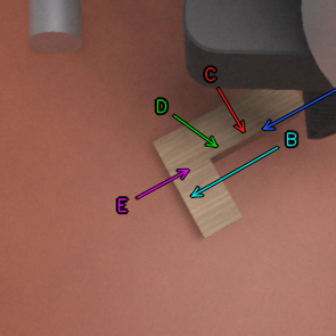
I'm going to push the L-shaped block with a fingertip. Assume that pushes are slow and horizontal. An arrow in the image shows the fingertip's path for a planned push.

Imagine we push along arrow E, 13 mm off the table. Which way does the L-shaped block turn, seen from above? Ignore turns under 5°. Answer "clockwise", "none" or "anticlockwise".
none
